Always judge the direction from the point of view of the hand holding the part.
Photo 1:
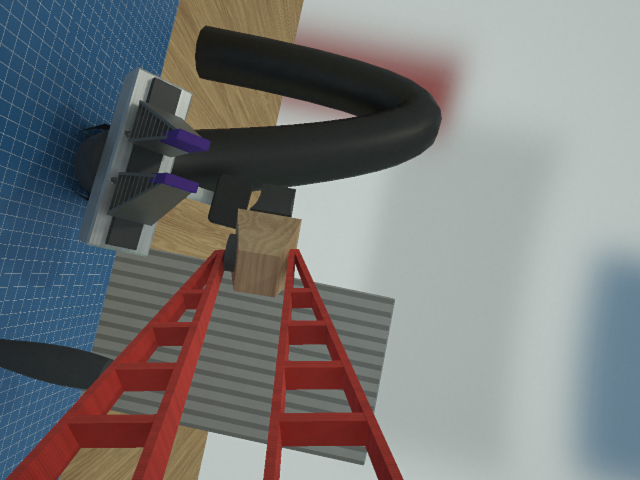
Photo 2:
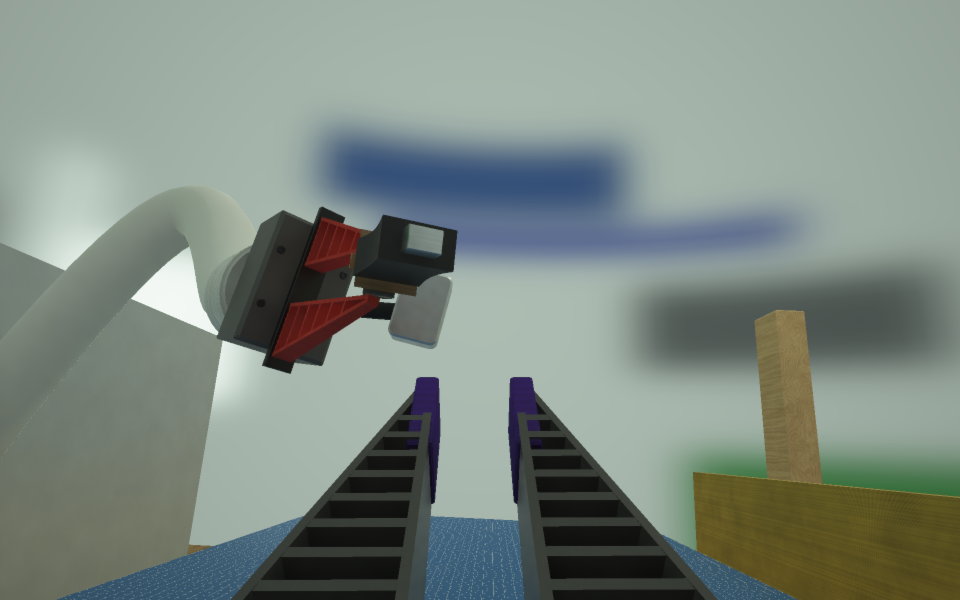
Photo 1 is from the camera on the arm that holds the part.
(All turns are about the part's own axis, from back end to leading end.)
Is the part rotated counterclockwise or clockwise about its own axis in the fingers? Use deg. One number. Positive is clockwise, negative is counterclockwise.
11
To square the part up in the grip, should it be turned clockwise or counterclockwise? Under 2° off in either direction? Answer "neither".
counterclockwise
